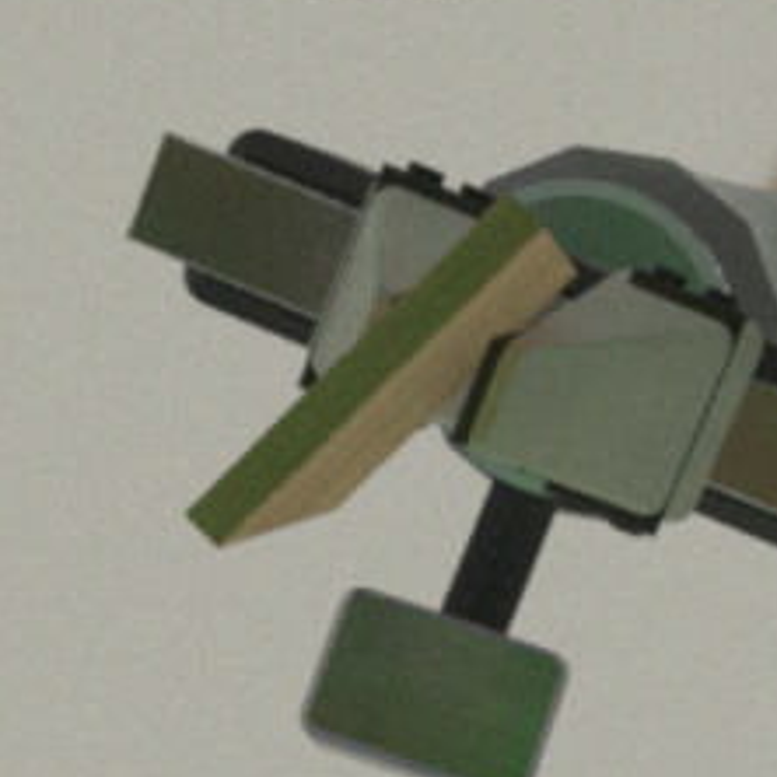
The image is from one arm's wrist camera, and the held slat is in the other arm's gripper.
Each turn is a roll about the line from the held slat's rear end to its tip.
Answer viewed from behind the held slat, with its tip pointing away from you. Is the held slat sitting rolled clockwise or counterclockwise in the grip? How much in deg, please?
Counterclockwise, 23°
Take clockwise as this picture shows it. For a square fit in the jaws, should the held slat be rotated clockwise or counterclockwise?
Counterclockwise
